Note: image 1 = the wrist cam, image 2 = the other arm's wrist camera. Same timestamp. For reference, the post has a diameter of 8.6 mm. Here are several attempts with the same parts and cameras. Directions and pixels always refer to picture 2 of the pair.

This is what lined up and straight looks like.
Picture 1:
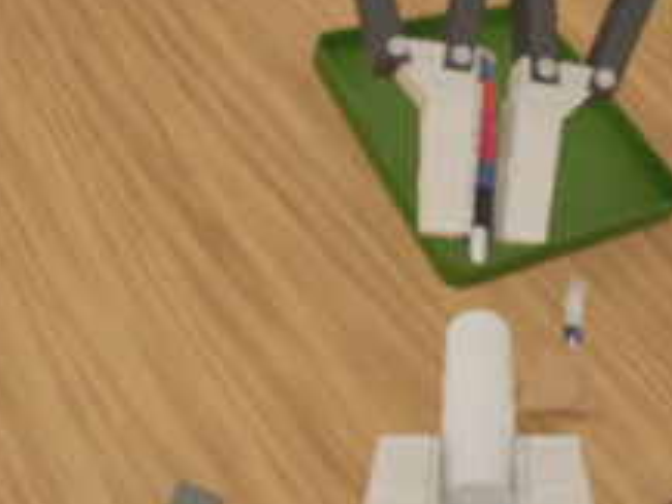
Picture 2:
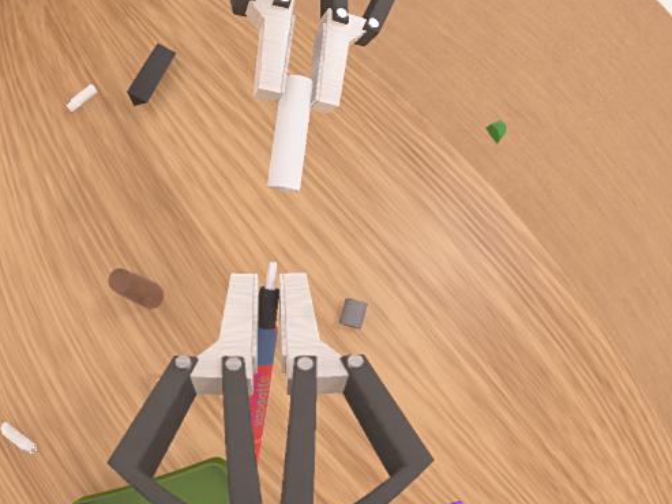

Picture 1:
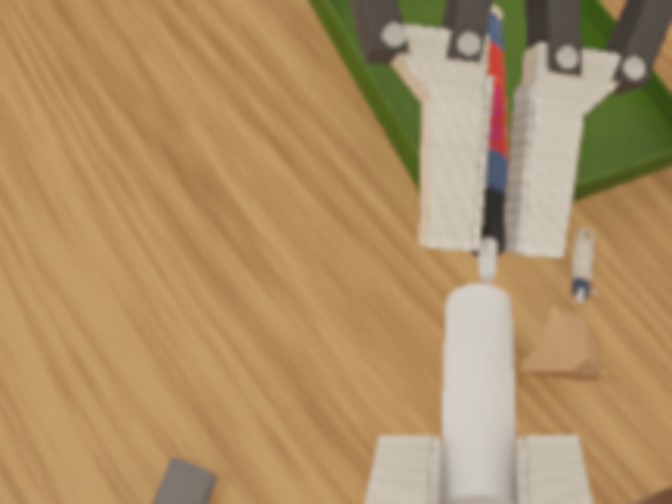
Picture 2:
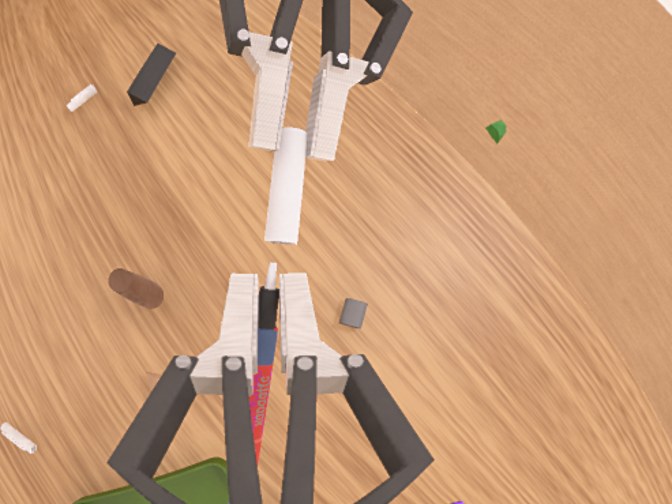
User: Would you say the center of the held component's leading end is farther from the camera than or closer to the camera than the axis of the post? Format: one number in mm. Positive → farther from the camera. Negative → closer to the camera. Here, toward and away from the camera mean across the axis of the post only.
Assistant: 0.3
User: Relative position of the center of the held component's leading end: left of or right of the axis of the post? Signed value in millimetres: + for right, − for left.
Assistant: 1.7

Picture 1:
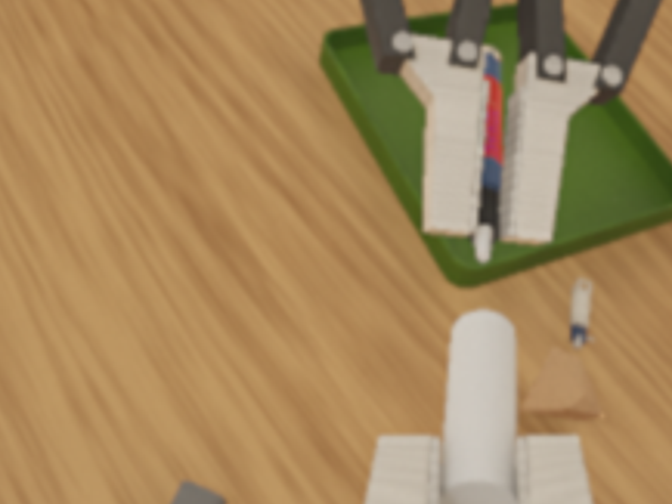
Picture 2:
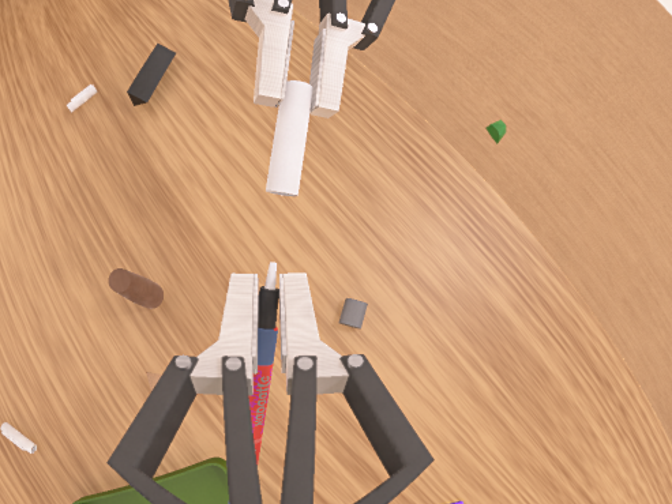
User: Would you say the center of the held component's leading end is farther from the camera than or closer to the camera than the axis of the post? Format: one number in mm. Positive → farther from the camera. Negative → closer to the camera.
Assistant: 1.3
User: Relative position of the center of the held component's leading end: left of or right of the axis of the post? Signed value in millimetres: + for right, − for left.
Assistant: -0.4

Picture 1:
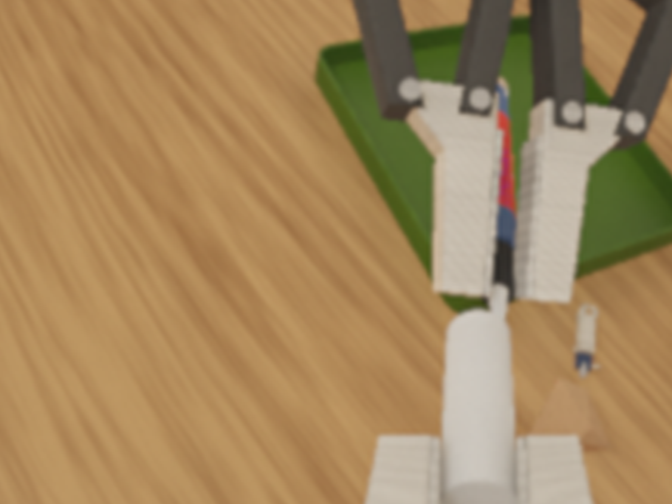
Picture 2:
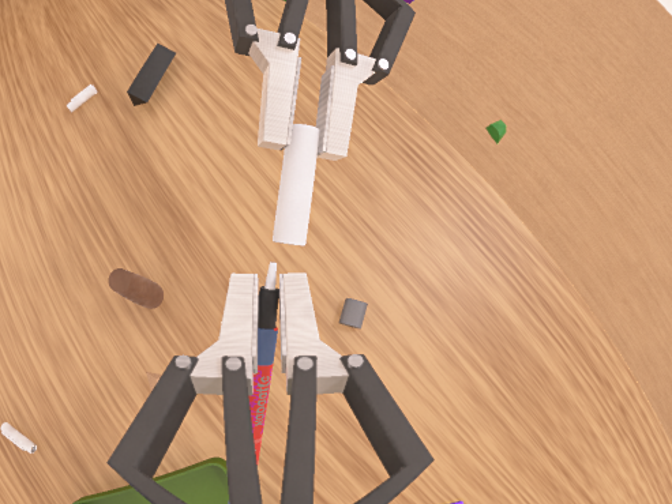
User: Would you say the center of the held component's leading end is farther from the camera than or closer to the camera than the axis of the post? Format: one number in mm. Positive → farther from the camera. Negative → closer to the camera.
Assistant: -1.6
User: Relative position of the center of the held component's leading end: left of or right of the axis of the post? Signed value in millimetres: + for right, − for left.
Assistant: 4.8

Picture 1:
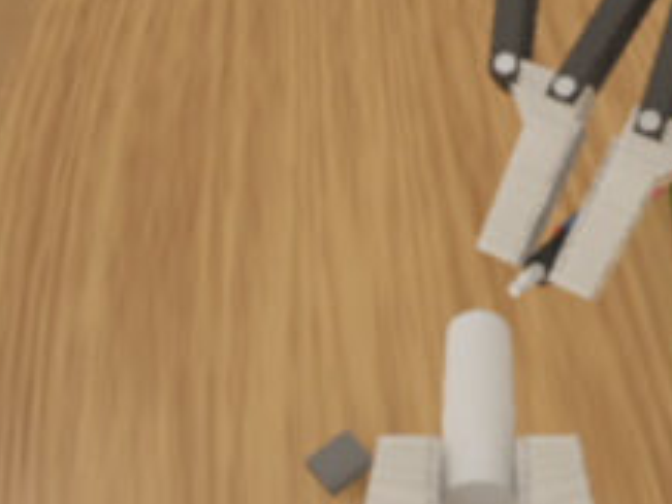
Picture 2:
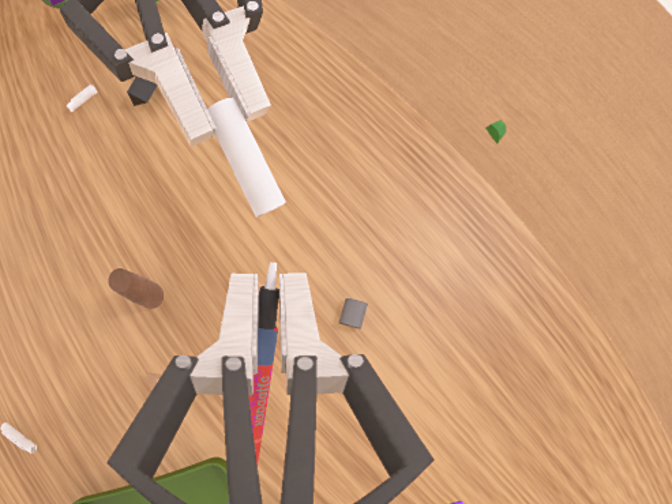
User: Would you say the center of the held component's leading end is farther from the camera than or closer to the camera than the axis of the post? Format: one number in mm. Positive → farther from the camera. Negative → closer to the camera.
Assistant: -2.2
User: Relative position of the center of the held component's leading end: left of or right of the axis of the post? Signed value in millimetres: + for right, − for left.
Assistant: -3.6

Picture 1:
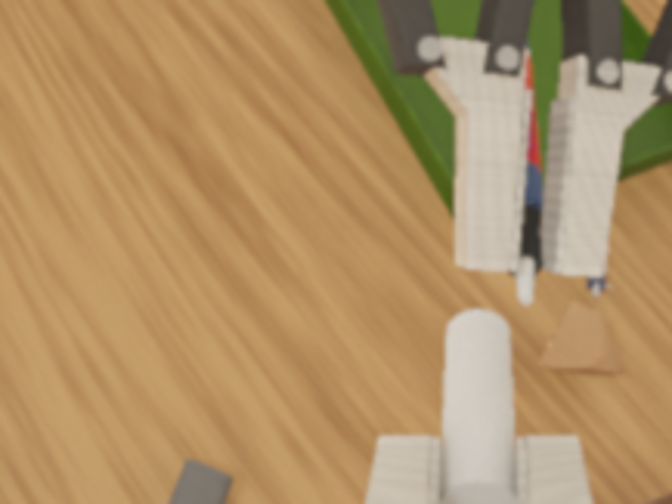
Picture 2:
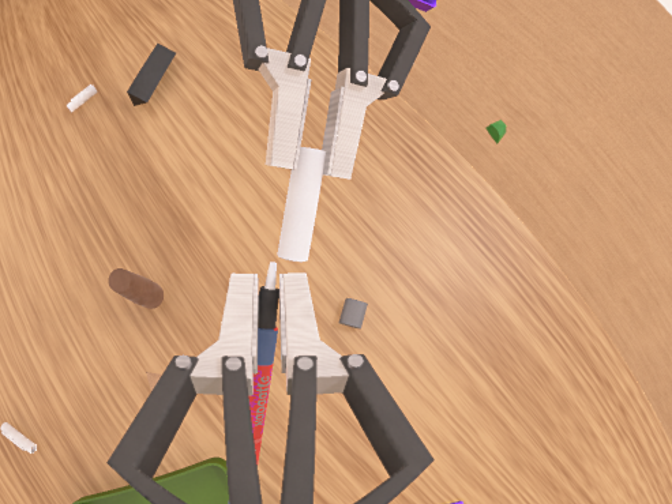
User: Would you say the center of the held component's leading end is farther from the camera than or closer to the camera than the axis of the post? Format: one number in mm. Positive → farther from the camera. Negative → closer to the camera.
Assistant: 9.8
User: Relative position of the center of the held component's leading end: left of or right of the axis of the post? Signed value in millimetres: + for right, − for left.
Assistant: 7.2
